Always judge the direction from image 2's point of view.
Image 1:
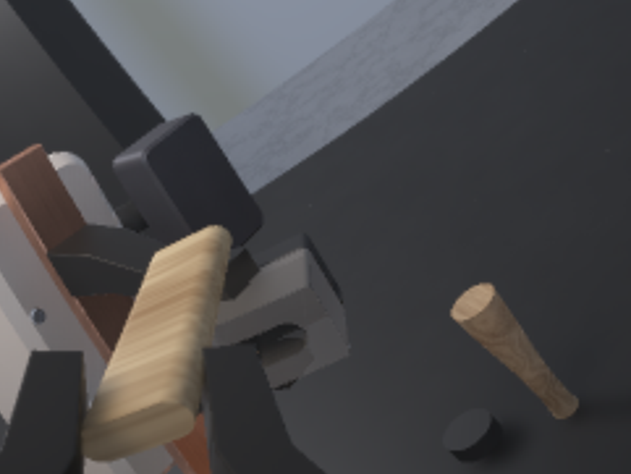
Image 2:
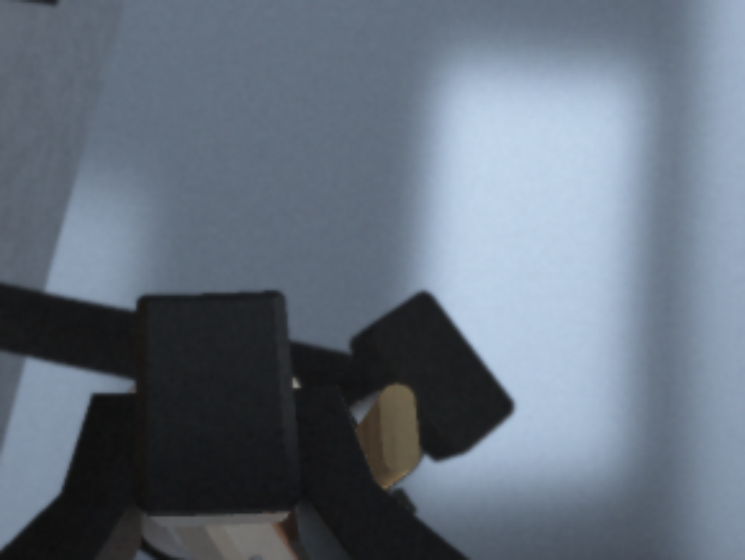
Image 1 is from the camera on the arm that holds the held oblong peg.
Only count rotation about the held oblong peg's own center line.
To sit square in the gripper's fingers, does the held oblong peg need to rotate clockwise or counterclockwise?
counterclockwise
